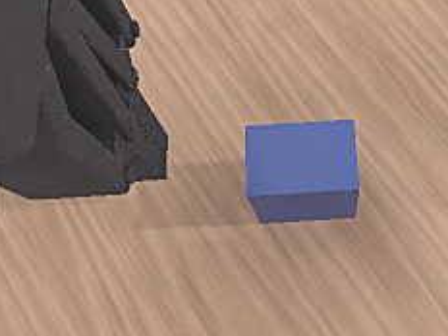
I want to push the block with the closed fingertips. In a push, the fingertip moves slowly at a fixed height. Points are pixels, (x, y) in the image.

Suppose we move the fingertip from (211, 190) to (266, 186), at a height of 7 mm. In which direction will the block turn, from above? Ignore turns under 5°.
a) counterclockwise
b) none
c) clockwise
b
